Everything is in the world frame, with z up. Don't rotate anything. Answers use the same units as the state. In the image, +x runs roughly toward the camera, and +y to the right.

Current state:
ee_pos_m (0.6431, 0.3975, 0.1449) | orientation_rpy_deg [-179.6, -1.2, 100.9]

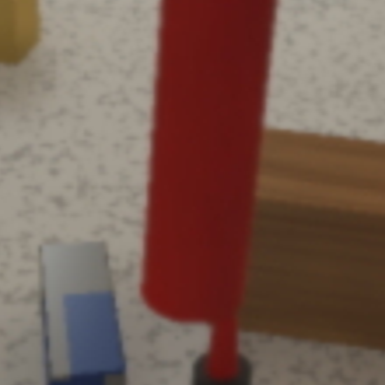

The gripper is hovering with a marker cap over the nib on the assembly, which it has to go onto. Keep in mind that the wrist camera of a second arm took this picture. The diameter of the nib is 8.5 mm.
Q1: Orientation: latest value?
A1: [-179.6, -1.2, 100.9]
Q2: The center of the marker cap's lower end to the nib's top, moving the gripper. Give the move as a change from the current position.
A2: (-0.0023, 0.0040, -0.0021)
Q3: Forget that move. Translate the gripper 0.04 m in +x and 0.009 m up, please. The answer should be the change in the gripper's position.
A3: (0.0400, 0.0000, 0.0090)
